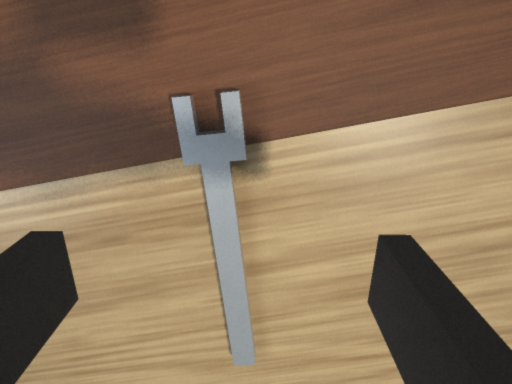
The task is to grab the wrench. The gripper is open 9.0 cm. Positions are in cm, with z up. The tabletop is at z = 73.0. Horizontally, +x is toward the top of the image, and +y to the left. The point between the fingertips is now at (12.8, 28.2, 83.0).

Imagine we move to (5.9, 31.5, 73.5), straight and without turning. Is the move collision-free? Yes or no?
Yes

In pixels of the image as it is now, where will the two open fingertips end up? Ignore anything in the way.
(121, 270) and (260, 271)

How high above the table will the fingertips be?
0.5 cm

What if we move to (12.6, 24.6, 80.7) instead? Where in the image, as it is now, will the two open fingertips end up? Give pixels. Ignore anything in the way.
(204, 234) and (447, 236)

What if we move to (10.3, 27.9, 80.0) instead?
(130, 273) and (345, 275)

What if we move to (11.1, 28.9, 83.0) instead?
(63, 307) and (342, 310)

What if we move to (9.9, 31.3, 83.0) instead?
(0, 337) and (267, 340)
